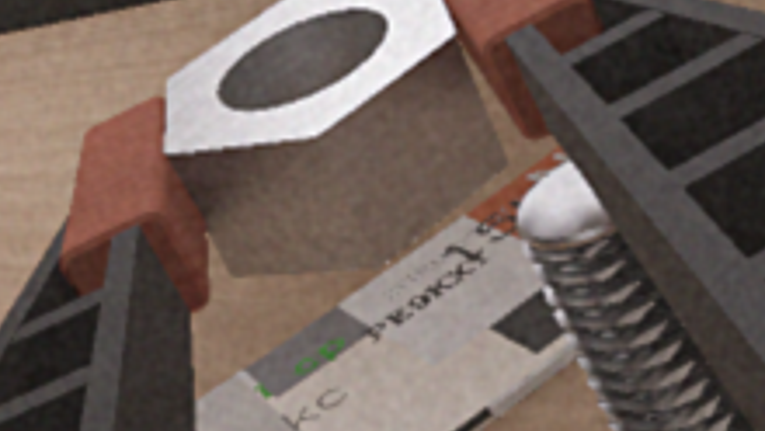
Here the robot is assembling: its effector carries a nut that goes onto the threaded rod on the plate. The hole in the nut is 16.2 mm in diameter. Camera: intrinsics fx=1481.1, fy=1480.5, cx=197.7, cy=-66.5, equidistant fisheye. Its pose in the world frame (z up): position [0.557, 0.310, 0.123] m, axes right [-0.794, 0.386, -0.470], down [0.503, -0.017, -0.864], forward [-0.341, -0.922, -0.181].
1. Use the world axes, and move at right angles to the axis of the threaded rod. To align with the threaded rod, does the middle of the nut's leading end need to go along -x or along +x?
-x
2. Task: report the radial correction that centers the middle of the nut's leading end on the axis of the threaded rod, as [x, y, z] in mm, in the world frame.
[-14.4, 11.7, 0.0]
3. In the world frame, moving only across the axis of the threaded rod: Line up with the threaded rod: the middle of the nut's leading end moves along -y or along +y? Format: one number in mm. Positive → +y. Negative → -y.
11.7
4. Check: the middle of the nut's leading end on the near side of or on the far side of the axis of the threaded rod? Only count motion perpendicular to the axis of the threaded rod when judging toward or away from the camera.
Far side
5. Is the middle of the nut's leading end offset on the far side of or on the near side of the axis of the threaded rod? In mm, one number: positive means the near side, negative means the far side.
-4.4
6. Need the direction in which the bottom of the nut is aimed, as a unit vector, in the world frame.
[0.00, -0.13, -0.99]
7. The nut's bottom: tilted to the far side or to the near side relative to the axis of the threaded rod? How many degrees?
Far side, 7°
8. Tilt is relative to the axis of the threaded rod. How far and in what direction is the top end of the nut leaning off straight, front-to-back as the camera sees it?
7° toward the camera
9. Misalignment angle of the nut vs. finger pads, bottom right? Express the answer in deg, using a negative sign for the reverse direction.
-3
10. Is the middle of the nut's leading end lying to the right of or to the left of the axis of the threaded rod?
Left
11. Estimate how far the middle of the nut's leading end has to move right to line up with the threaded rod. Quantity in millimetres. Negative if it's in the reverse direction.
18.1
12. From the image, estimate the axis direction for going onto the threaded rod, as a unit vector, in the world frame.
[0.00, 0.00, -1.00]
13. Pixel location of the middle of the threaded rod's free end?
[592, 188]
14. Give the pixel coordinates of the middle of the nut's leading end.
[361, 183]
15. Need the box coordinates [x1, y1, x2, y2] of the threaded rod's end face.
[517, 141, 667, 237]
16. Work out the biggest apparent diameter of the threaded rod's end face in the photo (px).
163 px
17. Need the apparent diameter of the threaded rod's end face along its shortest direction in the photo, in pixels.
71 px
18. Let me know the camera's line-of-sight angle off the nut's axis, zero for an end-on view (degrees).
61°
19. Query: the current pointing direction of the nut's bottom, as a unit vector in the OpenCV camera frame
[0.42, 0.86, 0.30]
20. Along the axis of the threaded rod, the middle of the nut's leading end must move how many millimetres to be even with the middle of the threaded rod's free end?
8.8 mm
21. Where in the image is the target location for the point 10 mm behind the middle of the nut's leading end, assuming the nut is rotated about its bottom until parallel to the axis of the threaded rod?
[311, 90]
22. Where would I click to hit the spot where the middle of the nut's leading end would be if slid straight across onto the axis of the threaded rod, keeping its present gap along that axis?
[553, 106]
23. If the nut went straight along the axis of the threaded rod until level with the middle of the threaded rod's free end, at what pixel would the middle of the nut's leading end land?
[403, 261]
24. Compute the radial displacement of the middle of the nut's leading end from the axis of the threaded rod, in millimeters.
18.6 mm
